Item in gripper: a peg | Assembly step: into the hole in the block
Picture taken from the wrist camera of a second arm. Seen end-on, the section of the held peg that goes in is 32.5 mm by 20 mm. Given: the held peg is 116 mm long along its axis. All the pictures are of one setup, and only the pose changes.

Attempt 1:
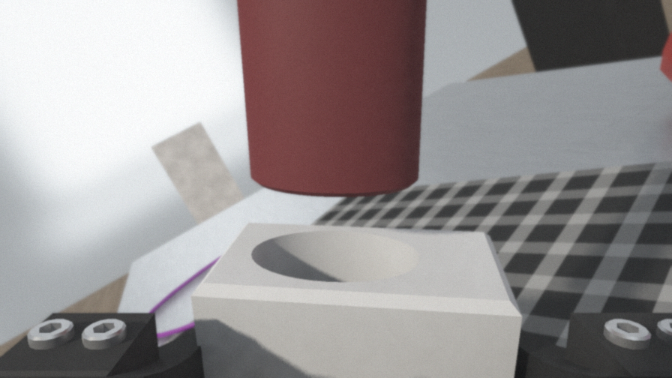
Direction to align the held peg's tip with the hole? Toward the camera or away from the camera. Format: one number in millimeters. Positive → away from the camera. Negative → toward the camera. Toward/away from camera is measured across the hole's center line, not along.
0.0
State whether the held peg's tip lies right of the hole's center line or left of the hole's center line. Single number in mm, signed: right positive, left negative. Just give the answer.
0.0
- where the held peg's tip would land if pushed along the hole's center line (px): (334, 253)
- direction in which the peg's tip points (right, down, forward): [0.01, 0.94, 0.34]

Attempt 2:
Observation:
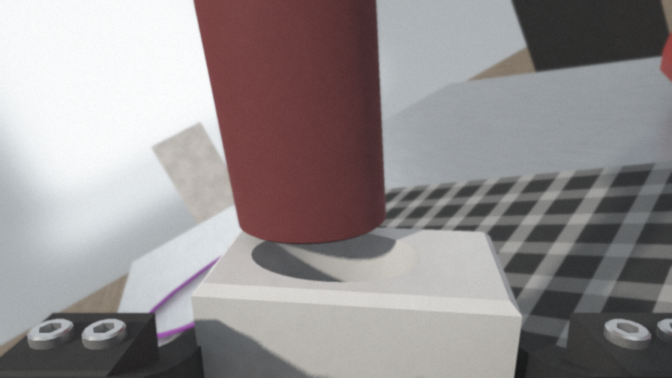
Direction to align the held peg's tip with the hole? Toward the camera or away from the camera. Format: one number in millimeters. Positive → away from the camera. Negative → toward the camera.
-8.5
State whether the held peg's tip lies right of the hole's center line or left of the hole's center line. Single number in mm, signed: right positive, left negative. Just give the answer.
-4.6
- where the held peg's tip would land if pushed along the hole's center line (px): (312, 236)
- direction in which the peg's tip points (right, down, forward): [0.09, 0.89, 0.44]

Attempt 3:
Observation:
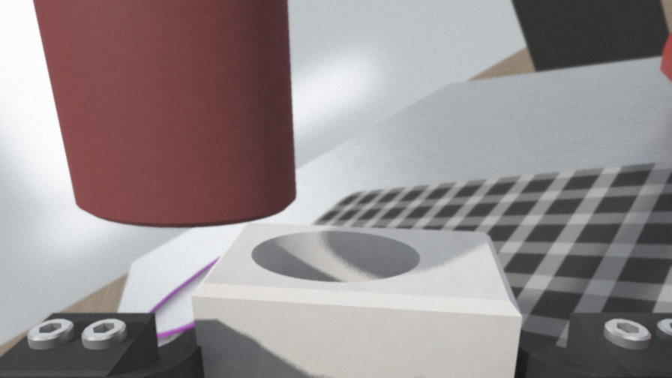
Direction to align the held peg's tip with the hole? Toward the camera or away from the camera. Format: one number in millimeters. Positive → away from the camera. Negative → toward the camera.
18.8
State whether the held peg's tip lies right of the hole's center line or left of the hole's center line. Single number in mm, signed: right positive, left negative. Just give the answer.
-24.4
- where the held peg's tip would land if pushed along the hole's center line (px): (202, 319)
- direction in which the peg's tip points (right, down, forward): [0.01, 0.94, 0.34]

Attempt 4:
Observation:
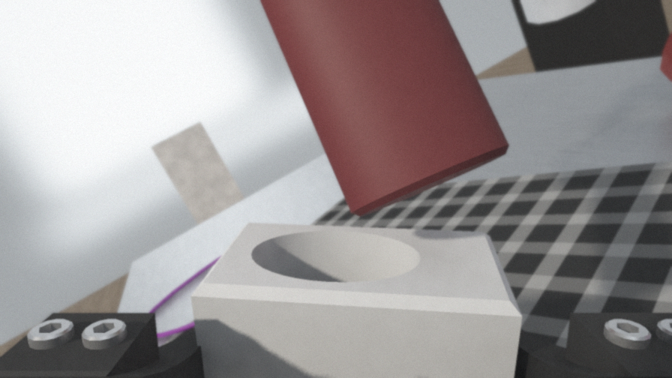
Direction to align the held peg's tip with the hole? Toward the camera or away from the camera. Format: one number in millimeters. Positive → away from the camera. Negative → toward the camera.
0.5
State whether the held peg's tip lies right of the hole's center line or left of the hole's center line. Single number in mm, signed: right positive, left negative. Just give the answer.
18.9
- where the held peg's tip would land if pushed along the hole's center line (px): (428, 258)
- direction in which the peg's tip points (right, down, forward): [0.39, 0.91, -0.12]

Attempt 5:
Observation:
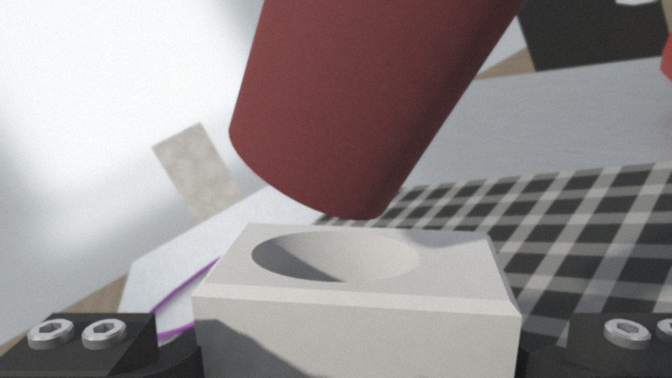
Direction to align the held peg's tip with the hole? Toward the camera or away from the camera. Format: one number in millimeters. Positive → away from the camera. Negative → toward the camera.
3.5
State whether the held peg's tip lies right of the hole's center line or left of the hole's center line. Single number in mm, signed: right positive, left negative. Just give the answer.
-5.0
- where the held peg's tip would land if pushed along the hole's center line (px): (310, 262)
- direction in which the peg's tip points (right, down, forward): [-0.36, 0.66, 0.66]

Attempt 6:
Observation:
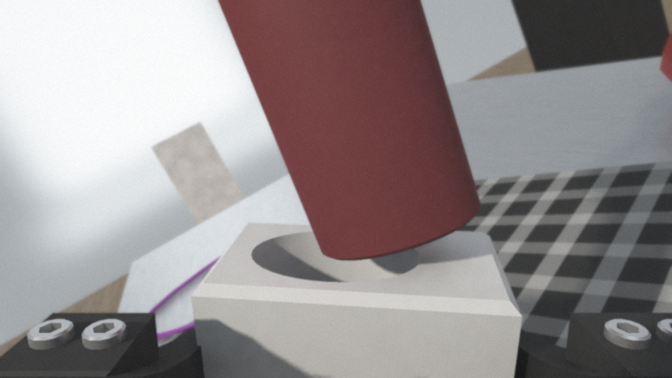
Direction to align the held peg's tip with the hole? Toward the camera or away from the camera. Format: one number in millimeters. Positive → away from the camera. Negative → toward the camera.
1.3
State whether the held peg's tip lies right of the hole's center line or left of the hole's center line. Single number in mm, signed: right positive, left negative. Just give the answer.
13.0
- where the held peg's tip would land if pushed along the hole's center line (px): (399, 257)
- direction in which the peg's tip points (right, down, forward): [0.35, 0.90, 0.27]

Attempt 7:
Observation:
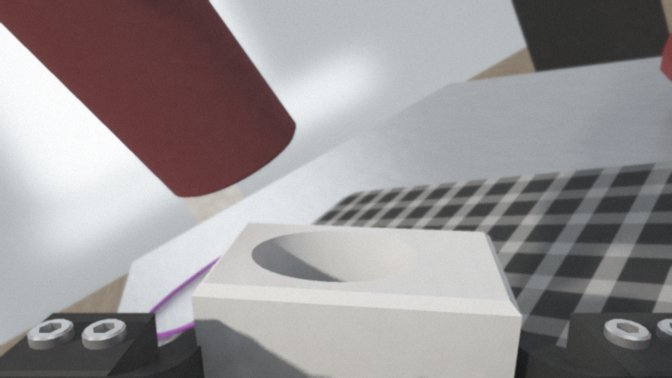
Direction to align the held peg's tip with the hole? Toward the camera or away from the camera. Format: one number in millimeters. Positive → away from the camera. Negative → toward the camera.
-13.2
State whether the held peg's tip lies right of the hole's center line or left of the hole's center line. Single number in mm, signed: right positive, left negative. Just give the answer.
-19.7
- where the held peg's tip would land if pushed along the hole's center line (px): (241, 233)
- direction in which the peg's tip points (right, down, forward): [0.48, 0.67, 0.56]

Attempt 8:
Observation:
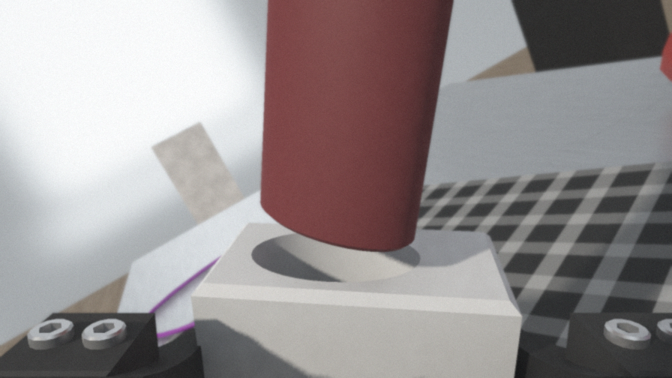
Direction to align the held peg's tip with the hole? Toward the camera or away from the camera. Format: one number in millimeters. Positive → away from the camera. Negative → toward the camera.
4.0
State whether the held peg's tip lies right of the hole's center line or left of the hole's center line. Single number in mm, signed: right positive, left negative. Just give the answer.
-0.2
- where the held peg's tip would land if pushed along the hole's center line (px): (333, 263)
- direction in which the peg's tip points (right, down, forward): [-0.09, 0.93, 0.35]
